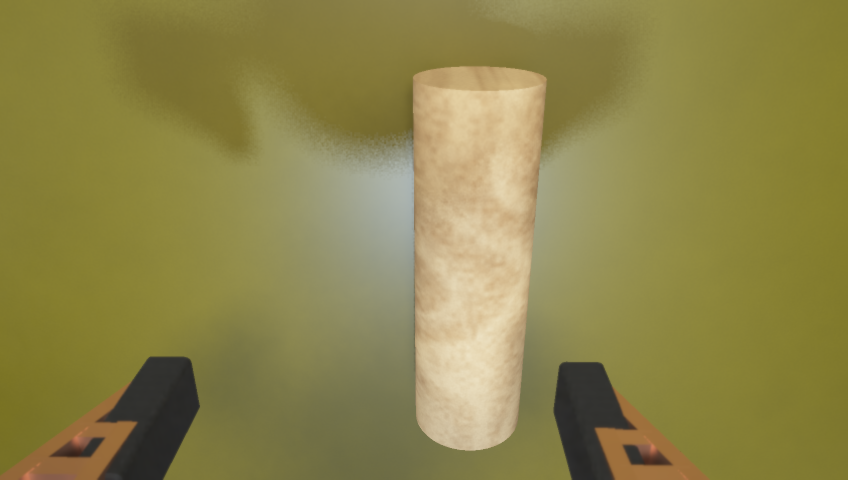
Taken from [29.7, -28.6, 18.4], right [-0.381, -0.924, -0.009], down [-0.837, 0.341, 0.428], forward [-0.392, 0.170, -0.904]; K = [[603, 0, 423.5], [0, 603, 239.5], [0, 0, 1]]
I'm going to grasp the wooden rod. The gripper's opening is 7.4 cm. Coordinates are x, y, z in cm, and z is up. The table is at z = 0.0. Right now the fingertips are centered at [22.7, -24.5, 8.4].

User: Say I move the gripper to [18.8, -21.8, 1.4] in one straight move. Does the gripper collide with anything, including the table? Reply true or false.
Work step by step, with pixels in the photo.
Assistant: Path of the gripper's tip: [375, 385] to [368, 360]
Height above the table: 8.4 cm to 1.4 cm
After 6.0 cm, a finger hits the wooden rod at [492, 381].
Answer: true
